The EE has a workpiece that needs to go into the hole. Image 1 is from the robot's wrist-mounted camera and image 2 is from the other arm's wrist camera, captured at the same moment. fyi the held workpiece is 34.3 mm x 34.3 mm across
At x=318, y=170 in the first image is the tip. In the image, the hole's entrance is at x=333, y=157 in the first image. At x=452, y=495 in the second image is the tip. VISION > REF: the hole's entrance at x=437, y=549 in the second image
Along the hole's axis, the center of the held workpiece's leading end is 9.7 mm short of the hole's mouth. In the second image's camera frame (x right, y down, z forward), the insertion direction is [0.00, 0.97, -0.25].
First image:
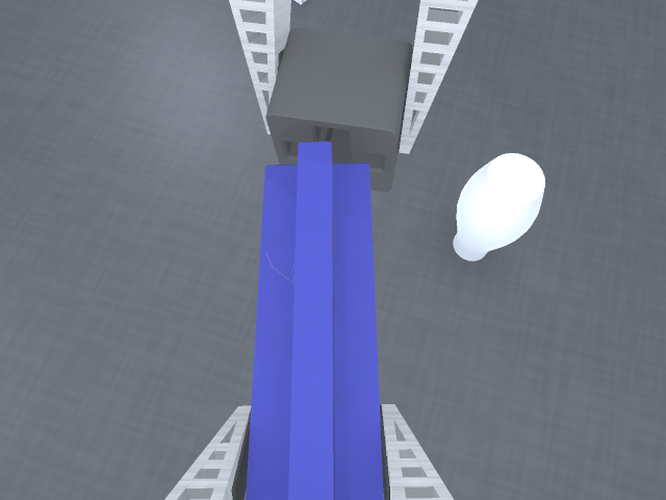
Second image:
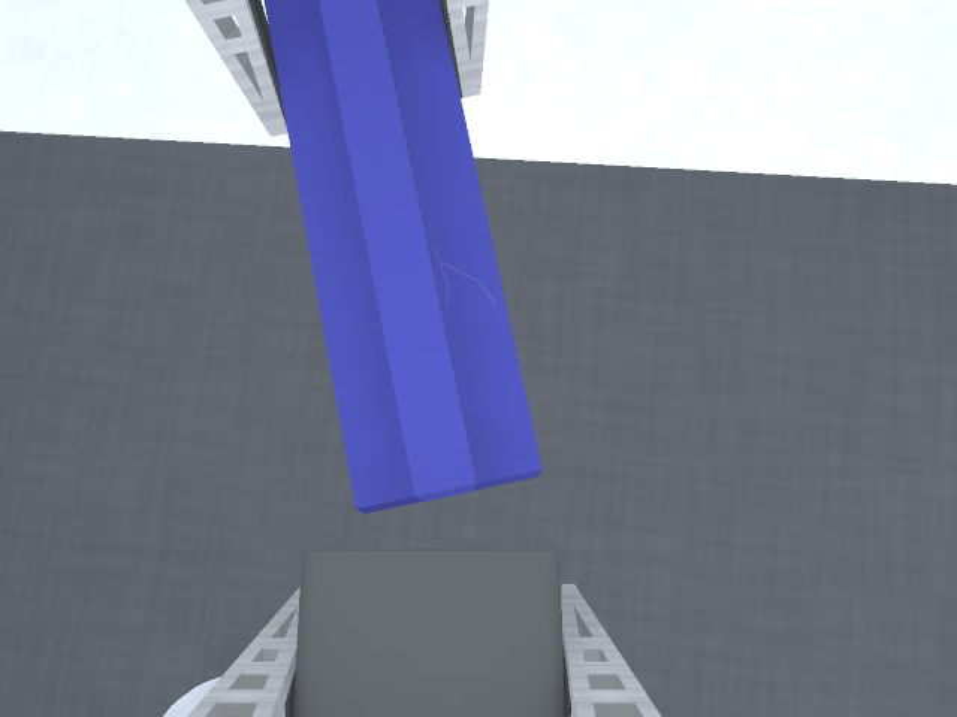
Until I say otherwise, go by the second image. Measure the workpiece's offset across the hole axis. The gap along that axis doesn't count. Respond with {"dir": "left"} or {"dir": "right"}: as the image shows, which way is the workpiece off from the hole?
{"dir": "right"}
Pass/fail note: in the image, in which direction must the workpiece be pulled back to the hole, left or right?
Left
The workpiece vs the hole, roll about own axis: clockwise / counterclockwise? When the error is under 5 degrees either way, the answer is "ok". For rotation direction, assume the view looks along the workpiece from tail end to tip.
ok
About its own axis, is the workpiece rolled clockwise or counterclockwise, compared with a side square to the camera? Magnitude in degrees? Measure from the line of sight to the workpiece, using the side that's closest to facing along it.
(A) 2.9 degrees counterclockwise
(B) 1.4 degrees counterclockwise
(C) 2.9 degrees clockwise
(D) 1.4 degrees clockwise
C
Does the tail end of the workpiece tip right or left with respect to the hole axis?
Left
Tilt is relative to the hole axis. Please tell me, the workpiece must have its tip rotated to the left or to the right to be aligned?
To the left.
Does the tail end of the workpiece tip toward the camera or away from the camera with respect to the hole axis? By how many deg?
Toward, 4.5 degrees
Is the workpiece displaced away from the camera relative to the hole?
No
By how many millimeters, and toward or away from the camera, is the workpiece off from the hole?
6.9 mm toward the camera.
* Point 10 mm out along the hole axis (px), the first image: x=327, y=181
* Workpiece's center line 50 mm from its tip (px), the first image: x=317, y=311
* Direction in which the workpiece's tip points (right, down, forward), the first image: [-0.01, -0.90, 0.43]
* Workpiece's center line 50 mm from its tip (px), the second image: x=401, y=242
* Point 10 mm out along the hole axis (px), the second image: x=438, y=496
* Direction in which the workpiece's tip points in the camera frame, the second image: [0.20, 0.97, -0.16]
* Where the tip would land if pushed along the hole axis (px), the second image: x=451, y=548
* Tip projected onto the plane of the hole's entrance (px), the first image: x=323, y=145
